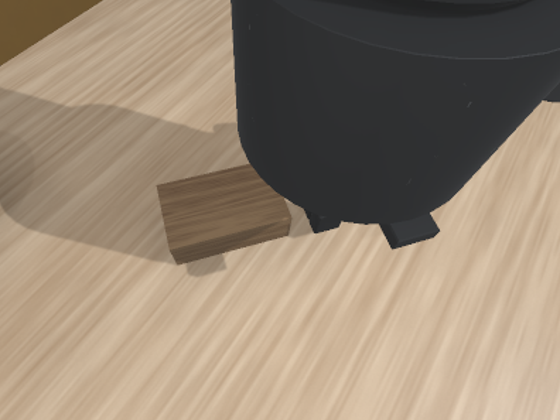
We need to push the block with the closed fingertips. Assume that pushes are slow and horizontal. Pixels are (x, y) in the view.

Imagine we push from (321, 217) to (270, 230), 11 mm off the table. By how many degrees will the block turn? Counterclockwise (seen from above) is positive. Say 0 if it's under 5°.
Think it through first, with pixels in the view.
In the view, it goes mostly left.
The center of mass is at (224, 211).
The push's line passes below the center of mass.
Pushing left, below the center of mass, turns it clockwise.
Answer: -10
